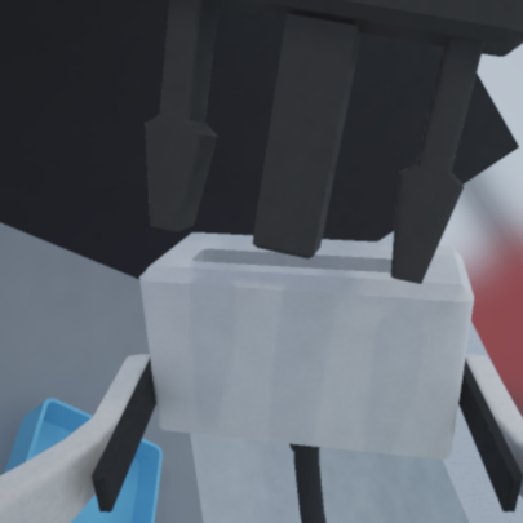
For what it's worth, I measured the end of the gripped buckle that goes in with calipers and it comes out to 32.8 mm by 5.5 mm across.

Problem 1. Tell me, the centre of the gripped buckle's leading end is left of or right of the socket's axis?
Left
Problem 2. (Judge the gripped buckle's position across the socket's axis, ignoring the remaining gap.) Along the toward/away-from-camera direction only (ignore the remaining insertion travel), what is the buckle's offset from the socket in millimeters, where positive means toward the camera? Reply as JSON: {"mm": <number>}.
{"mm": 19}
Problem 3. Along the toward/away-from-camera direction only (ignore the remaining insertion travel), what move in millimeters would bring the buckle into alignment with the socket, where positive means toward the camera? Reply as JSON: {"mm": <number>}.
{"mm": -19}
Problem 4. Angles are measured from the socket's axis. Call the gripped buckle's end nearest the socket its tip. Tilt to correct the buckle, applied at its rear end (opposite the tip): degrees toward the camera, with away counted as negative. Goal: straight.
5.7°
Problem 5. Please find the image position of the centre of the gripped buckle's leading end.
(286, 249)
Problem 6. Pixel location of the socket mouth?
(306, 260)
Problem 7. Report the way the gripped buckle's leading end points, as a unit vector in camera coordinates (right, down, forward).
[-0.18, 0.93, 0.33]
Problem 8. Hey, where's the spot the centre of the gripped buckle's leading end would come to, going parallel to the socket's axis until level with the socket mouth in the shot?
(287, 315)
